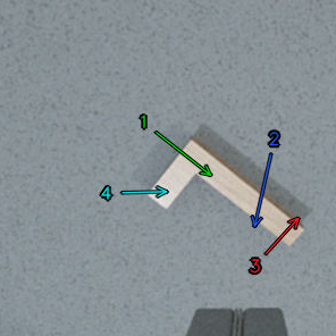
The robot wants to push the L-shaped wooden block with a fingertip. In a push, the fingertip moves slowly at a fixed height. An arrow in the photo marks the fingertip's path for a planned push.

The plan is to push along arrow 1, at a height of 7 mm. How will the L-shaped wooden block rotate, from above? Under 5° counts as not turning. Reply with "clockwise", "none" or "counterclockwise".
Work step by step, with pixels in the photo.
The push goes from (155, 132) to (210, 175).
In the photo, it goes mostly right.
The center of mass is at (225, 188).
The push's line passes through the center of mass.
Pushing right, through the center of mass, slides it with almost no turn.
Answer: none
